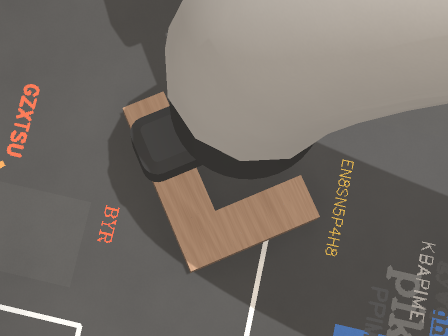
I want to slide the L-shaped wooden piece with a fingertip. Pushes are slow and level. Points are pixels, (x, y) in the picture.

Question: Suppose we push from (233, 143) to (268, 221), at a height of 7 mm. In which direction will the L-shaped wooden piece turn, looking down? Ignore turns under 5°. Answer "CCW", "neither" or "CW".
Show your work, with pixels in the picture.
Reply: In the picture, it goes mostly down.
The center of mass is at (207, 192).
The push's line passes right of the center of mass.
Pushing down, right of the center of mass, turns it clockwise.
Answer: CW
